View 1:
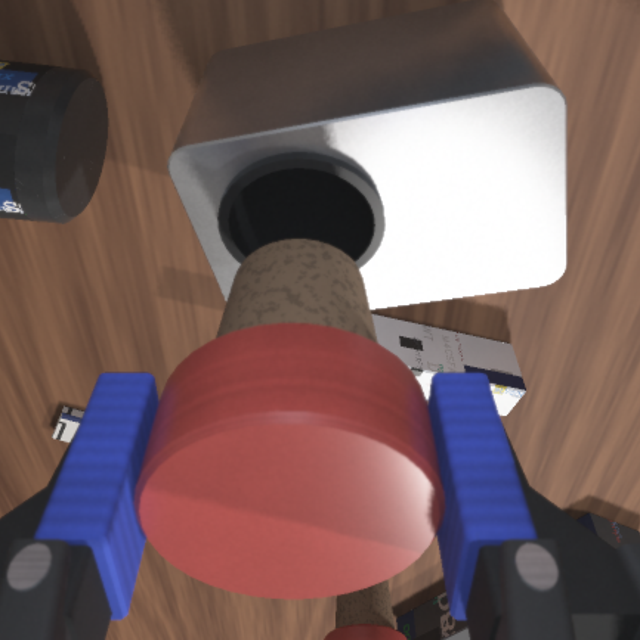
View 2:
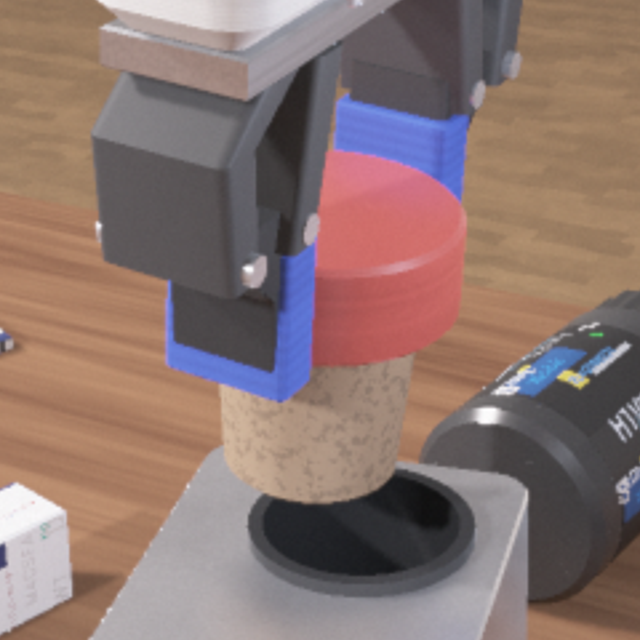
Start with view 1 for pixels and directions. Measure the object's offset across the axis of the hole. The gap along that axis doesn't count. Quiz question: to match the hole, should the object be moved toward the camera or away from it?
Toward it
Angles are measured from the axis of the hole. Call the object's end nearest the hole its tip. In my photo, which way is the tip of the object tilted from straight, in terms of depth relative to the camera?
Away from the camera
